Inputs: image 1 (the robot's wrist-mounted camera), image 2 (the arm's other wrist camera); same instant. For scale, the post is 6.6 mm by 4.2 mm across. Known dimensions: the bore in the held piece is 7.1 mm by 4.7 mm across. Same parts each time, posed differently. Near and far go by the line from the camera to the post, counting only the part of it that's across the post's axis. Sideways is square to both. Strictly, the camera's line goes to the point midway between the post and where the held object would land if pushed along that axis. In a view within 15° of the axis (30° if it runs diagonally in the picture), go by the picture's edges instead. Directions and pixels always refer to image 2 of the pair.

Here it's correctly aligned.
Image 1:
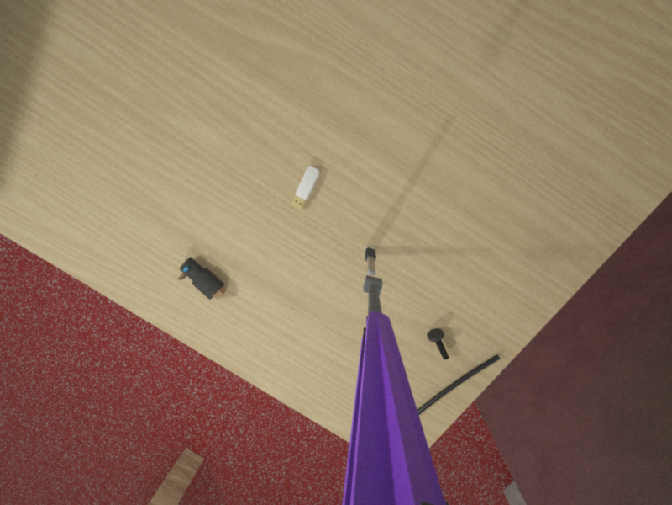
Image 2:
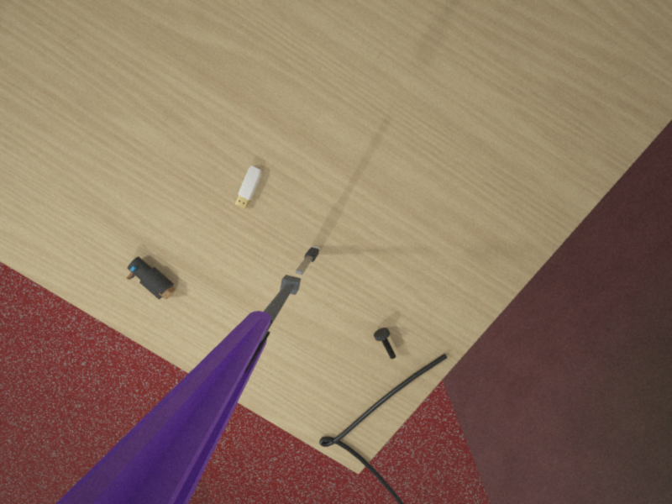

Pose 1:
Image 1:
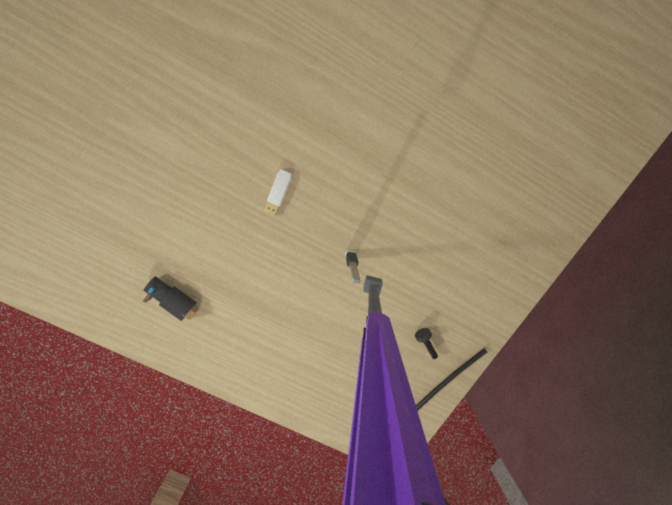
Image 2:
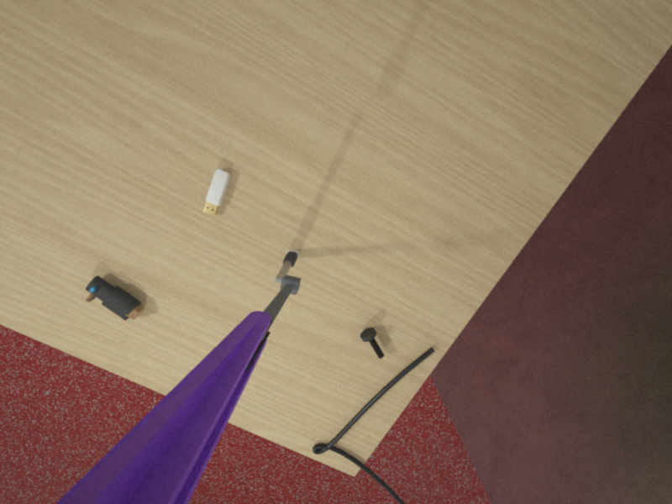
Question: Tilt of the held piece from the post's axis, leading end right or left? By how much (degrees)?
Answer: Right, 5°
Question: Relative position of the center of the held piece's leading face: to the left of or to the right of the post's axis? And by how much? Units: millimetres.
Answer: Right, 10.1 mm
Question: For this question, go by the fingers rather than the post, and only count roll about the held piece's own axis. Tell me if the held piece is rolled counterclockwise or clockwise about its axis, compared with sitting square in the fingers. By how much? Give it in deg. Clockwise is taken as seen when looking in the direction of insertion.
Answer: 0°
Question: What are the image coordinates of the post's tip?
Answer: (279, 280)
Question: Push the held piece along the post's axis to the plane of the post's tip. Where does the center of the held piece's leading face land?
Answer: (293, 278)

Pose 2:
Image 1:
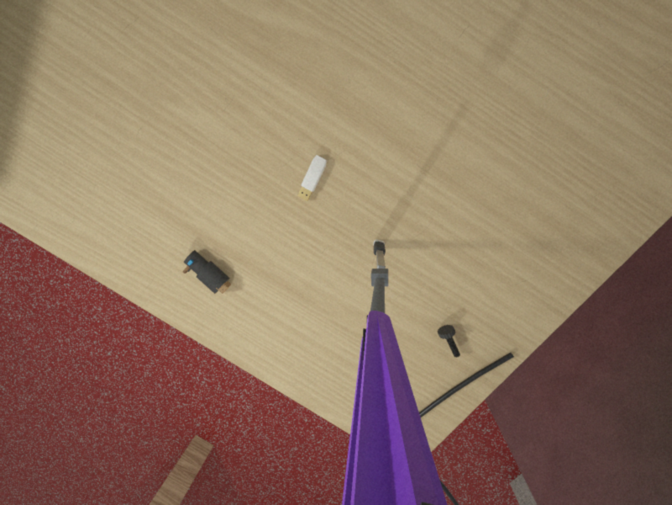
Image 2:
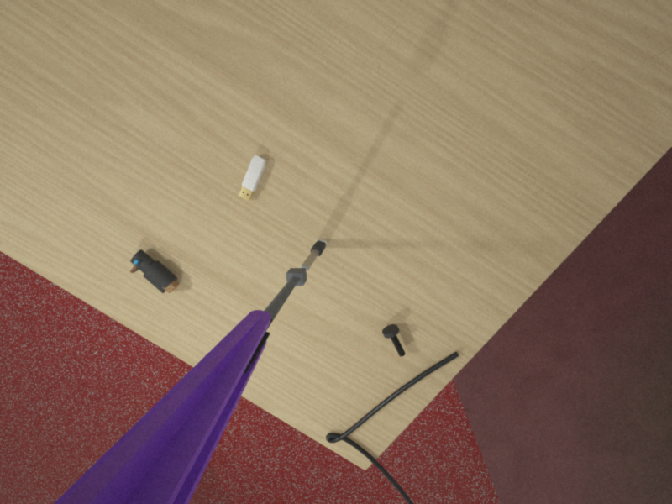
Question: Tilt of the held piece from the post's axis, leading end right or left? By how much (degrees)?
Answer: Right, 3°
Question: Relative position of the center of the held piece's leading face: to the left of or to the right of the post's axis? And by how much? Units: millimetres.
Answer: Left, 1.3 mm
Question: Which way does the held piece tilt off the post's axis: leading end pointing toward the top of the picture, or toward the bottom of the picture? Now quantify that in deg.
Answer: Up, 4°
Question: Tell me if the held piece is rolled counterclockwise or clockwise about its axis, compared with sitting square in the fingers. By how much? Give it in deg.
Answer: Counterclockwise, 16°
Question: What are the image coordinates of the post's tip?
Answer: (304, 267)
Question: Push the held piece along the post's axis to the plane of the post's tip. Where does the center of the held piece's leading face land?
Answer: (303, 267)

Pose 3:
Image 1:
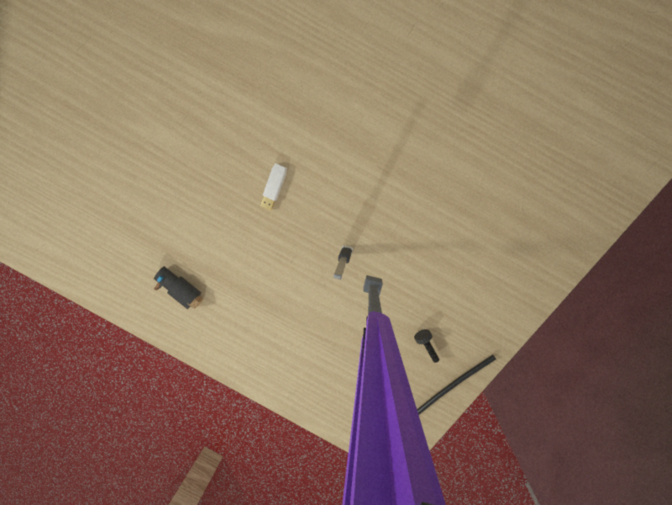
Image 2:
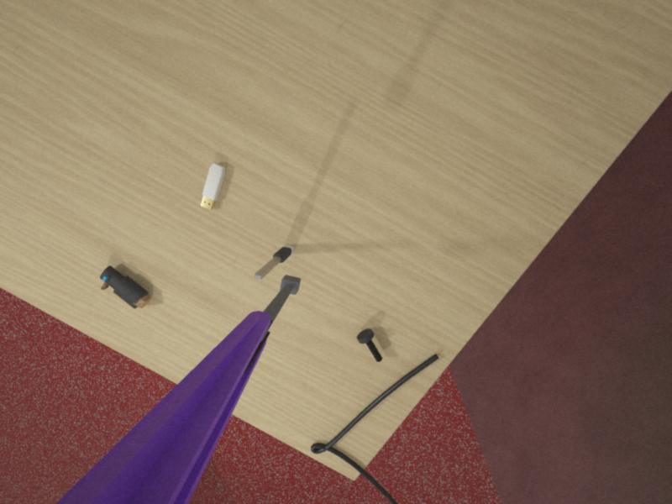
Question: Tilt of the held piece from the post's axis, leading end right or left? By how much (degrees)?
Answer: Left, 2°
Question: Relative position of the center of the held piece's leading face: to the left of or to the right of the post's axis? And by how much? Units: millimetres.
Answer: Right, 28.3 mm
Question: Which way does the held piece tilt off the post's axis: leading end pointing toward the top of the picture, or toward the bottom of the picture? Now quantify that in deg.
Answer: Down, 2°
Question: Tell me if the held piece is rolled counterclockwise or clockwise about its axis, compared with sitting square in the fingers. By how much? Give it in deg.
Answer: 0°
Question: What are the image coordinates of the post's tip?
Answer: (258, 276)
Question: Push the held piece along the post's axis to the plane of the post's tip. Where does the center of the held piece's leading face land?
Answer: (292, 282)

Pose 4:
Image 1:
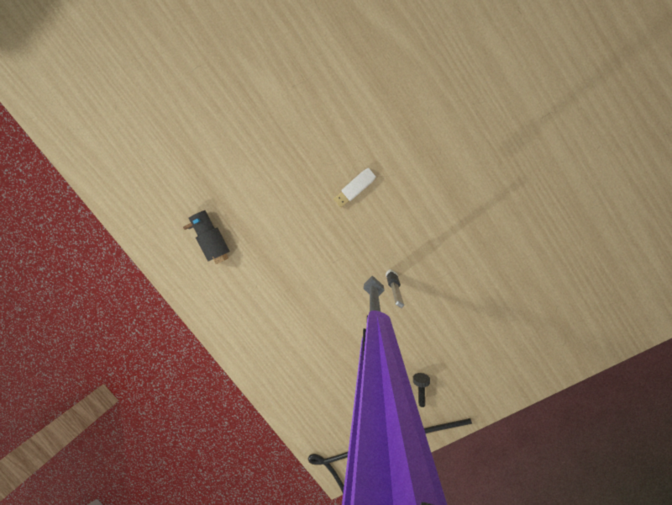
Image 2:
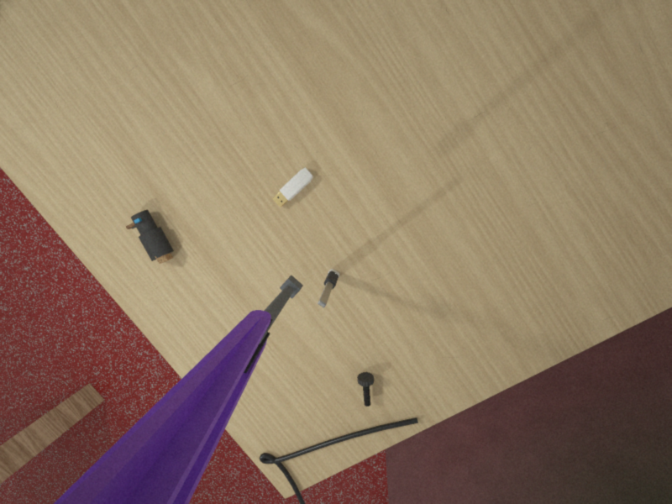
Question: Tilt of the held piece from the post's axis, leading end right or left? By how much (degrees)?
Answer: 0°
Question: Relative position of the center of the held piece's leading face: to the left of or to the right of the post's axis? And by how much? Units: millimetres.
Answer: Left, 27.9 mm
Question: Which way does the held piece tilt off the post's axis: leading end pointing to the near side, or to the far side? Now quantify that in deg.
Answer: 0°
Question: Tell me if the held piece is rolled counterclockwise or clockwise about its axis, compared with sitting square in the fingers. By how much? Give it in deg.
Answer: Clockwise, 29°
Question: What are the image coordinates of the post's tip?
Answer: (321, 304)
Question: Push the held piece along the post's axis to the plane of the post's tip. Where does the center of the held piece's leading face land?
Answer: (294, 282)
